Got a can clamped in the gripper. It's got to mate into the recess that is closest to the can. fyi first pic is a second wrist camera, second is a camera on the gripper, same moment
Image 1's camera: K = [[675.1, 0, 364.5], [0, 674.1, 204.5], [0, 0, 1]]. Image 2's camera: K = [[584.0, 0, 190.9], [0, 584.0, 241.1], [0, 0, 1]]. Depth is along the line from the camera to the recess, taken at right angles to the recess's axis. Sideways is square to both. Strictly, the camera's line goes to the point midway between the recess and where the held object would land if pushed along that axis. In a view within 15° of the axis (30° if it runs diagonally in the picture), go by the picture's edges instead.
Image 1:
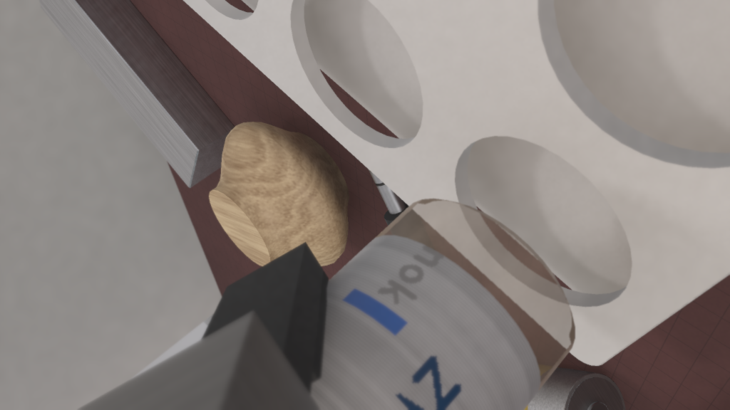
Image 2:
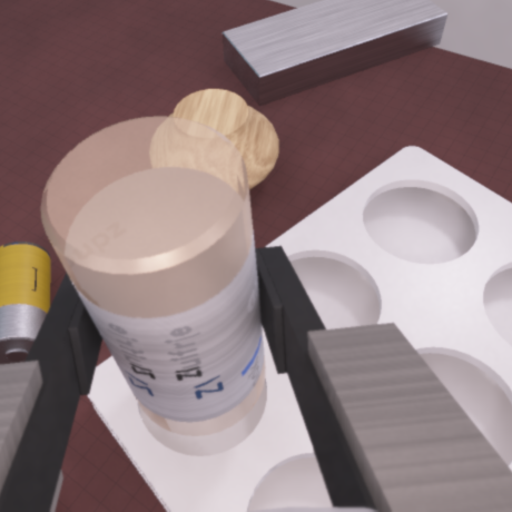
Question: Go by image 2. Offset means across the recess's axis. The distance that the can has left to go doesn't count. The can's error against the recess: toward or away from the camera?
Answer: Toward
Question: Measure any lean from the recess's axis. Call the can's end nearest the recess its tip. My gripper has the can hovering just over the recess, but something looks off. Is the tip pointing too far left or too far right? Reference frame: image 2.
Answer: Too far right.
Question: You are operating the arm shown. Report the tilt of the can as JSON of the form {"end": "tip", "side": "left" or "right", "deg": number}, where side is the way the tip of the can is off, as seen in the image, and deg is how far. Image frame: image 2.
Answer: {"end": "tip", "side": "right", "deg": 3}
